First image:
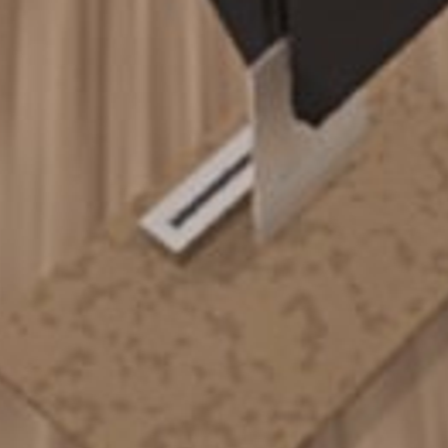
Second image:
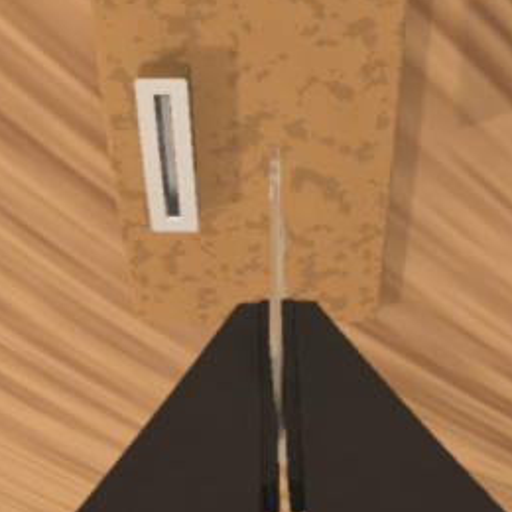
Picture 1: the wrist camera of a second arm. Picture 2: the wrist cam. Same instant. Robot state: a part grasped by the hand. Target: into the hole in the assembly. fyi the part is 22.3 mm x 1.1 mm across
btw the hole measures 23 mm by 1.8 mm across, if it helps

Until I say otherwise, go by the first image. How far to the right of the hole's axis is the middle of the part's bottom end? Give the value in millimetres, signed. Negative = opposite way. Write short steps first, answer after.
Tip at (311,193), hole at (227,175)
Gap along the axis ≈ 11.6 mm
Pushed straight in, it lands at (312,239)
Its miss has a component of 81.0 px right
Scale that way ≈ 6.91 px/mm
Offset = 81.0 / 6.91 = 11.7 mm
Answer: 11.7

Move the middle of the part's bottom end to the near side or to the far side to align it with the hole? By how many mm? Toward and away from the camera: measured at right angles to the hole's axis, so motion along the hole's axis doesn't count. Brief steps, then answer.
The first image: tip at (311,193), hole at (227,175)
The second image: tip at (278,209), hole at (167,160)
Let g be the gap along the axis, d the offset away from the first image's camera, and s the offset to the right in the first image
s ≈ 11.7 mm
In the first image it looks -3.4 mm out along the axis: 0.58 g + 0.81 d - 0.04 s = -3.4
In the second image it looks 3.7 mm out along the axis: 0.59 g - 0.41 d - 0.69 s = 3.7
Solving: g = 11.6 mm, d = -12.0 mm
Answer: far side, 12.0 mm

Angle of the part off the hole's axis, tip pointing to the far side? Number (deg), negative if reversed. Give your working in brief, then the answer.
If it were straight, the part would be seen about 35° from end-on
It's seen about 36° from end-on
Its tail end leans 36 - 35 = 1° to the far side, so its tip points to the near side
Answer: -1

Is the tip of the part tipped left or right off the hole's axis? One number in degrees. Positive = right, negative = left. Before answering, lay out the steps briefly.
Tip at (311,193)
10 mm back along its center line: (311,147)
If it were straight, that would be at (310,149)
The difference has a component of 1.0 px right
At about 7.64 px/mm, that's 1.0 / 7.64 = 0.1 mm
Its tail end leans asin(0.1 / 10) = 1° that way, so its tip points left
Answer: -1
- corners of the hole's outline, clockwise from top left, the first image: (167,220), (275,124), (285,131), (176,227)
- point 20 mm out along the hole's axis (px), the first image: (218,88)
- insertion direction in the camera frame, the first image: [0.00, 0.48, 0.88]
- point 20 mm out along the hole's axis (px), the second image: (150,247)
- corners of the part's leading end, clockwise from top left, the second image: (270,143), (278,142), (285,267), (278,268)
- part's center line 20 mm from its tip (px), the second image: (278,311)
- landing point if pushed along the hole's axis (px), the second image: (277,161)
